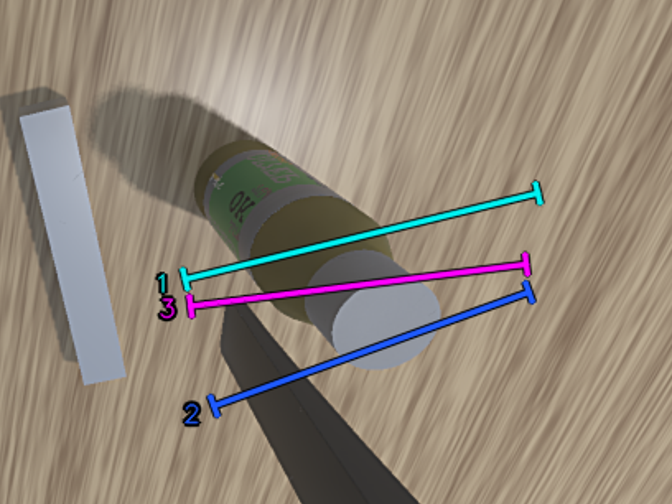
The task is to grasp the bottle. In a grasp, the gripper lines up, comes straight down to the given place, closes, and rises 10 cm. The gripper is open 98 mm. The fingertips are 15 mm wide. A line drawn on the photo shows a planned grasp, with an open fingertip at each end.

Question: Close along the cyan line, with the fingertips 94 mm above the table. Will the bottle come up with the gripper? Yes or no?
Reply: No
